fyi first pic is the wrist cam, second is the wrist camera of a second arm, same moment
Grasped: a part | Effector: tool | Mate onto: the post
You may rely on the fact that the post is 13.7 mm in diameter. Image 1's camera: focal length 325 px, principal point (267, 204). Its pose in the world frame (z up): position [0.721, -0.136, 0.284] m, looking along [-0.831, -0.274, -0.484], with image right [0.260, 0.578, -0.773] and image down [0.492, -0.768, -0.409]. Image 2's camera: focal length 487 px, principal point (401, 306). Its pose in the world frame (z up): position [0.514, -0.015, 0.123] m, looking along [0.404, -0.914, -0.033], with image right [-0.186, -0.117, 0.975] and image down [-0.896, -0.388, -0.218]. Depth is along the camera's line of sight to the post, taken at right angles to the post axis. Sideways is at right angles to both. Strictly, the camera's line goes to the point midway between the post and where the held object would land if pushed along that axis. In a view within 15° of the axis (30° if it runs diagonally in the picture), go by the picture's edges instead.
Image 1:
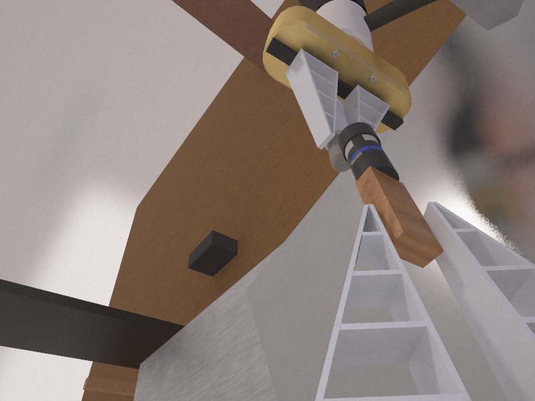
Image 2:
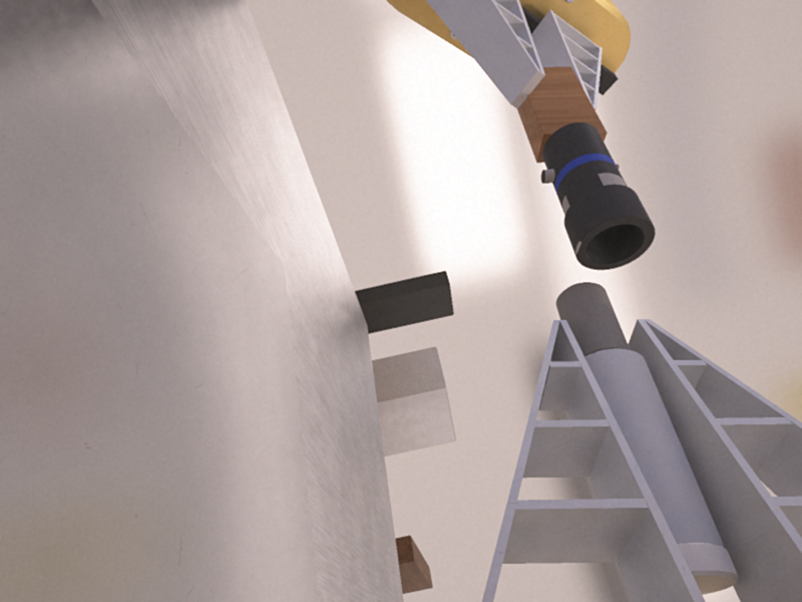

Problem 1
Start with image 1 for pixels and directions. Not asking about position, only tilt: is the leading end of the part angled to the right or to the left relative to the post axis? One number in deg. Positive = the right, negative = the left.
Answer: -5

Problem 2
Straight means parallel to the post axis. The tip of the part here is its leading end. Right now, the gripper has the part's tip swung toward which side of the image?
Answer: Left

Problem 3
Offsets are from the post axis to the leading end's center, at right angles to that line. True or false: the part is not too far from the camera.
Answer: True

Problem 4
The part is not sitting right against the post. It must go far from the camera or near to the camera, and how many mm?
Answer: Far from the camera, by 14.6 mm.

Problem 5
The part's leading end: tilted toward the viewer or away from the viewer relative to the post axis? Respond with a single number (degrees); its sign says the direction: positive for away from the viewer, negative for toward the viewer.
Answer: 1
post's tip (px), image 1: (343, 163)
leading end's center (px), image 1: (356, 138)
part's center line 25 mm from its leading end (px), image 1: (368, 162)
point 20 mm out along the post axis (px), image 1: (347, 184)
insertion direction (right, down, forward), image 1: [0.04, -0.66, 0.75]
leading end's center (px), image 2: (615, 245)
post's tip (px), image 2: (579, 295)
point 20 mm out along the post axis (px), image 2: (562, 248)
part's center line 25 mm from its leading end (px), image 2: (587, 183)
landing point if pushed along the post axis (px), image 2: (616, 248)
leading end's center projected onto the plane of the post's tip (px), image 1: (355, 137)
